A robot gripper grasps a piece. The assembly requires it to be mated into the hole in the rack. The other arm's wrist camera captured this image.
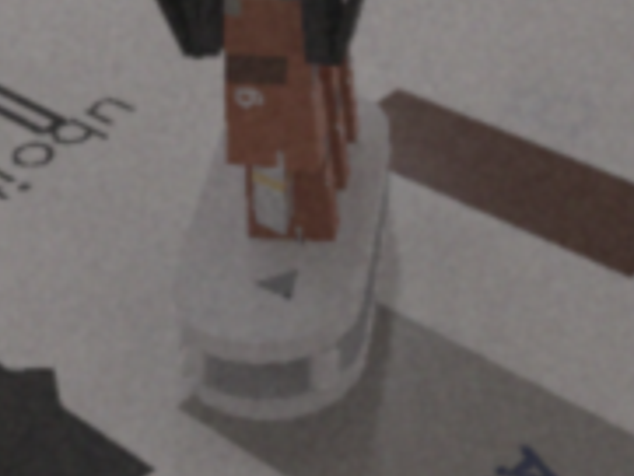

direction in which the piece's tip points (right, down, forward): [0.05, 0.82, 0.56]
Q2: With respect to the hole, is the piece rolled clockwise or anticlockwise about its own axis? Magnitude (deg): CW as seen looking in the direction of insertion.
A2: Unclear from this view: somewhere between 30° clockwise and 3° anticlockwise. I'd look again from closer, or from another side.
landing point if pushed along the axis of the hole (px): (282, 263)
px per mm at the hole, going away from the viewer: 3.9
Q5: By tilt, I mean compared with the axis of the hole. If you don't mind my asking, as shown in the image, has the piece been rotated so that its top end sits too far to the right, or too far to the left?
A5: Its top end sits 3° too far to the right.
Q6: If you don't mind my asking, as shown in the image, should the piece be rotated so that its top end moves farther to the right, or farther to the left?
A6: Its top end should move 3° farther to the left.
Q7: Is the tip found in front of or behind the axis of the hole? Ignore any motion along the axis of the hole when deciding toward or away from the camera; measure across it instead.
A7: behind
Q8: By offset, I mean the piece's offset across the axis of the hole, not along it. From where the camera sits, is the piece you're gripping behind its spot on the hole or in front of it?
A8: Behind
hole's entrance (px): (280, 284)
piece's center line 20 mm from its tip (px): (273, 115)
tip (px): (278, 223)
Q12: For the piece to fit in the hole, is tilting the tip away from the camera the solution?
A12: Yes
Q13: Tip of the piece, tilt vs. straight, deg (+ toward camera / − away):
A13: 3°
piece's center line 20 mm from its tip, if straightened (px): (268, 119)
